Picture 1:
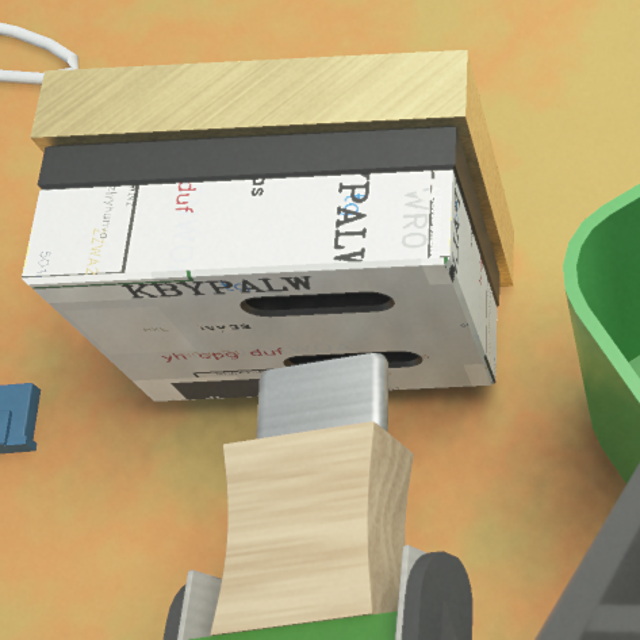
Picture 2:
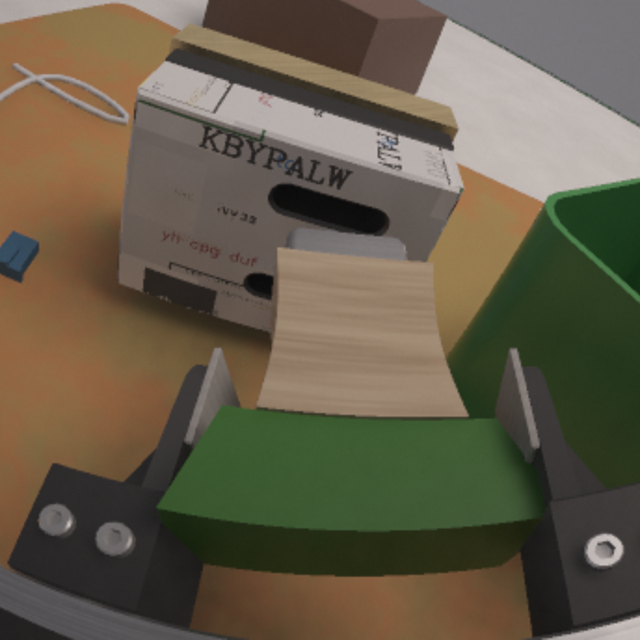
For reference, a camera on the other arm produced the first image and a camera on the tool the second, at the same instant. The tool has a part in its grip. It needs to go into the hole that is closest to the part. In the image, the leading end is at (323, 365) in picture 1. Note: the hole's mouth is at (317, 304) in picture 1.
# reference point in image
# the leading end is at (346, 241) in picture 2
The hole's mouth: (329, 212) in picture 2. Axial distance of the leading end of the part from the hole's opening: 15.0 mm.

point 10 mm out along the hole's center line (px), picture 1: (313, 351)
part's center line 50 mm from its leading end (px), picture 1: (315, 635)
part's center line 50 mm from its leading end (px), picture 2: (353, 450)
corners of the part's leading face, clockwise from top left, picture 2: (292, 226), (402, 238), (398, 253), (290, 242)
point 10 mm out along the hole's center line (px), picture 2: (326, 237)
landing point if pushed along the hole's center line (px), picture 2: (348, 202)
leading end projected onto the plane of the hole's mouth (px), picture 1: (329, 294)
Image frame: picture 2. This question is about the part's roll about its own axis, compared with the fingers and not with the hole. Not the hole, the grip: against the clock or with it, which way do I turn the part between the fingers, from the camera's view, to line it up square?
against
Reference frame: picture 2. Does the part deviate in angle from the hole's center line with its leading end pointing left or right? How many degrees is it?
left, 3°
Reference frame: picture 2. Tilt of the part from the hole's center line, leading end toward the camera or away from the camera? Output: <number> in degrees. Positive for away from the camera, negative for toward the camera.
-1
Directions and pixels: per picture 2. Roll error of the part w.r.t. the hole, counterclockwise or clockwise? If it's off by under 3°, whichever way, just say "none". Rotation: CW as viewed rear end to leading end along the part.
counterclockwise
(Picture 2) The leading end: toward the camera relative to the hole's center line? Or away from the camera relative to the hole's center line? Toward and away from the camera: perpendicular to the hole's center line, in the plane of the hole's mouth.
toward
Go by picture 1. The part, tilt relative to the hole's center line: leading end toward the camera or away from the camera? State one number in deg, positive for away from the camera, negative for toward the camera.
1
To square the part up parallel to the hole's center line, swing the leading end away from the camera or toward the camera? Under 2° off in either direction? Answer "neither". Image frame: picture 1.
neither
